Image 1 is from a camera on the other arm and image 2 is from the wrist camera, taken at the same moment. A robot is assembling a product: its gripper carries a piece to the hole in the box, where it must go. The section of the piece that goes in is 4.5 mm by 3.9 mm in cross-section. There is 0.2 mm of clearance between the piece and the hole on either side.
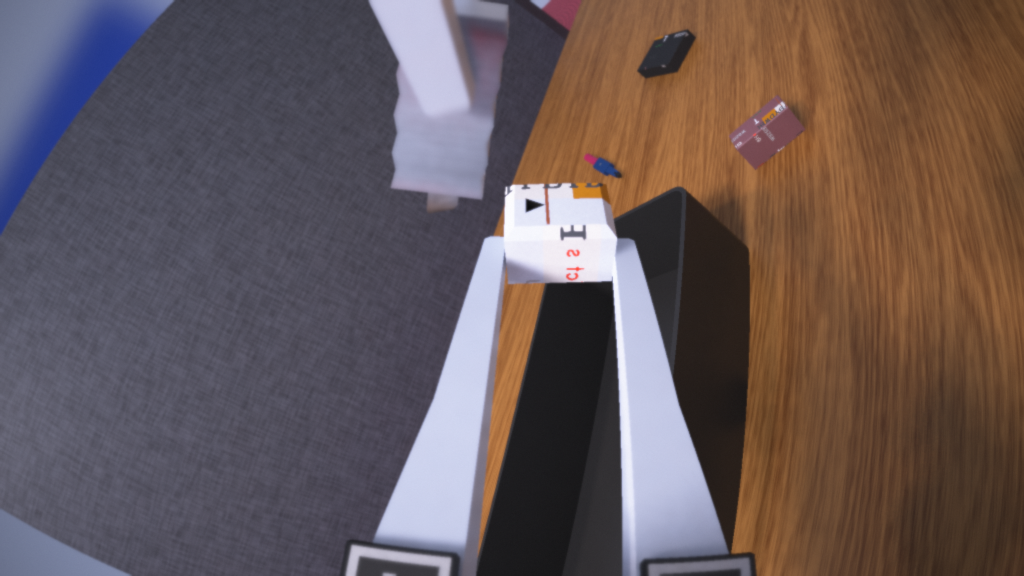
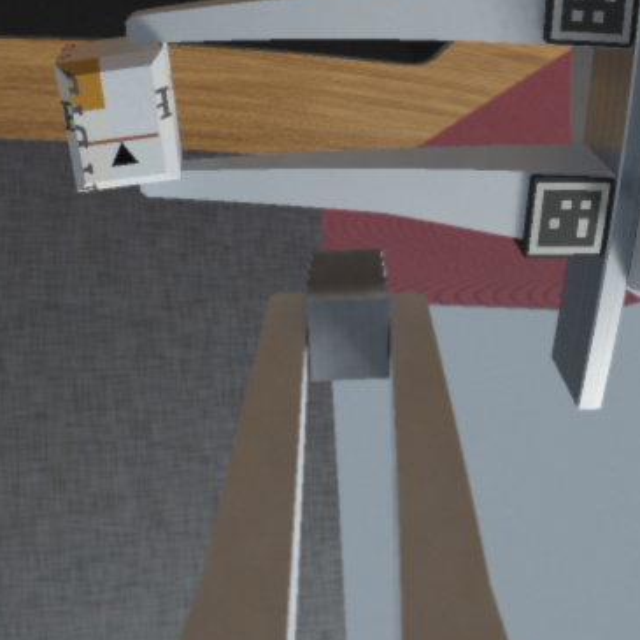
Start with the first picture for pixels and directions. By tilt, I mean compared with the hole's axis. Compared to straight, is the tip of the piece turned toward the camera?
Yes
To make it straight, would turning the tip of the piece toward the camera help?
No
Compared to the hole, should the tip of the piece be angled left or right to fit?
Right.
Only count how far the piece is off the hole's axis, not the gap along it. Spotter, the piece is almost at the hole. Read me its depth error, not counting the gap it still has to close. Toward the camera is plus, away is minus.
+33 mm
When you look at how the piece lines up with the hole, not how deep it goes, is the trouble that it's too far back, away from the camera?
No
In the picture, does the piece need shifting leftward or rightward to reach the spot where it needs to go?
It needs shifting rightward.
